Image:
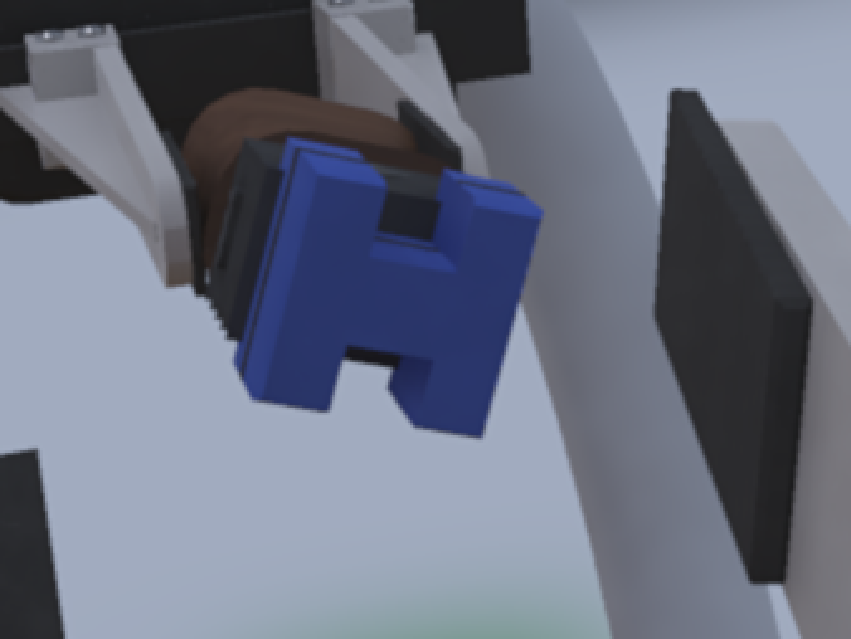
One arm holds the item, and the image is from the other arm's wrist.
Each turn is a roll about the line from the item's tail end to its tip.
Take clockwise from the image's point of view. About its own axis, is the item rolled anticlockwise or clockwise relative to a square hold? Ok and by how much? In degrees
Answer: 20° clockwise
